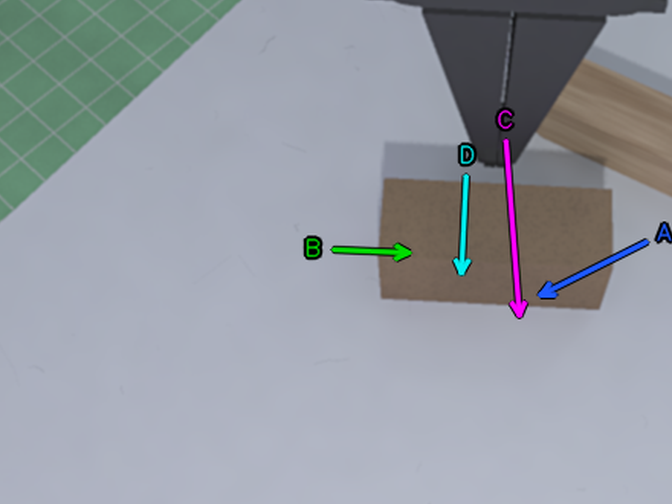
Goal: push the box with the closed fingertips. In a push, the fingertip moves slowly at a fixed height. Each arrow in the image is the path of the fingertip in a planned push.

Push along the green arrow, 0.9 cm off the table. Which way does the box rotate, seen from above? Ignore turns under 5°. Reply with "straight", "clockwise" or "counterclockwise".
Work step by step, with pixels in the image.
The push goes from (333, 249) to (408, 252).
In the image, it goes mostly right.
The center of mass is at (493, 245). Projected to the push's height, it's at (492, 255).
The push's line passes through the center of mass.
Pushing right, through the center of mass, slides it with almost no turn.
Answer: straight
